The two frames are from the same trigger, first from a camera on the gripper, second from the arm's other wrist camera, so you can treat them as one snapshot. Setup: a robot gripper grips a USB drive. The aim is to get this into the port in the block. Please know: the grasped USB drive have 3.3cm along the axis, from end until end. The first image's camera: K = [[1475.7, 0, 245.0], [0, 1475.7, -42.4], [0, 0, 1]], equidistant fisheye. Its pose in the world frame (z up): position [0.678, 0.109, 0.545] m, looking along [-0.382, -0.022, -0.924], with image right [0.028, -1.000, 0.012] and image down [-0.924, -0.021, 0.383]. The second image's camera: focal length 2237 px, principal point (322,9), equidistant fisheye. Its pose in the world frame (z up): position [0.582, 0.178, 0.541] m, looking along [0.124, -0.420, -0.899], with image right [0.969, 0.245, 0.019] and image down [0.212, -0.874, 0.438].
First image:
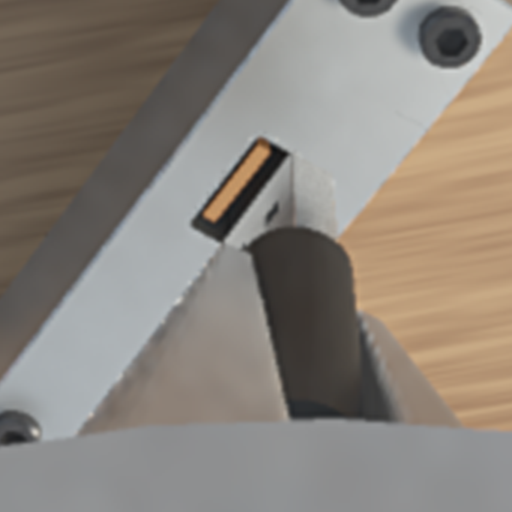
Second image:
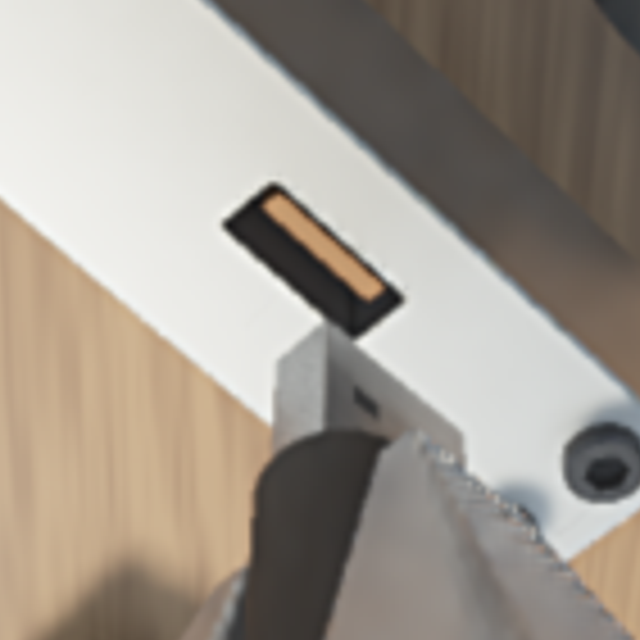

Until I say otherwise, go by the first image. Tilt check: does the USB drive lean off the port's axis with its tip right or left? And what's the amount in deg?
right, 1°

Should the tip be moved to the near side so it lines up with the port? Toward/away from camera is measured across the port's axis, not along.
no

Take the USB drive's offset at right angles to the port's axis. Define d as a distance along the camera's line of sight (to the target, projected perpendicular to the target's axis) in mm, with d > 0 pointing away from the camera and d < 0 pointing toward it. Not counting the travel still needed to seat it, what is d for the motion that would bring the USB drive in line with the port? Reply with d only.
3.8

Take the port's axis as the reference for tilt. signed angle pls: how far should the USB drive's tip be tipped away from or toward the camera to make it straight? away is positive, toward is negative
+2°

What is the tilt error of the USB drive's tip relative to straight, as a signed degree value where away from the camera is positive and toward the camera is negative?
-2°

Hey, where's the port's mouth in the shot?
(243,192)

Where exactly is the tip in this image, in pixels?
(276,209)

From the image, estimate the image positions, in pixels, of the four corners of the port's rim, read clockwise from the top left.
(258,133), (301,158), (229,248), (187,225)

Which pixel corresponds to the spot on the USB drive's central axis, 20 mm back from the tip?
(279,349)

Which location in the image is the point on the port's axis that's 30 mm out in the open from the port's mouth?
(247,386)

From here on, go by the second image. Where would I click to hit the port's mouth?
(314,262)

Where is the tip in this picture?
(370,397)

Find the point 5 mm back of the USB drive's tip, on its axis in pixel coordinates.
(371,445)

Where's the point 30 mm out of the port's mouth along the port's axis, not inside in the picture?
(323,573)

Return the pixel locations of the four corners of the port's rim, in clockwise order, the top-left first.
(215,225), (274,176), (411,299), (352,344)

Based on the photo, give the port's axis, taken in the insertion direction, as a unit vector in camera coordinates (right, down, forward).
[-0.02, -0.44, 0.90]

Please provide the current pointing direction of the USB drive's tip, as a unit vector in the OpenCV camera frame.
[0.01, -0.41, 0.91]

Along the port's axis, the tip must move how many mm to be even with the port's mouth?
9.4 mm

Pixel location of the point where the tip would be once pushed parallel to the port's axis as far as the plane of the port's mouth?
(365,311)

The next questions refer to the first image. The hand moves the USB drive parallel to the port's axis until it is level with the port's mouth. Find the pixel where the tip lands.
(273,157)
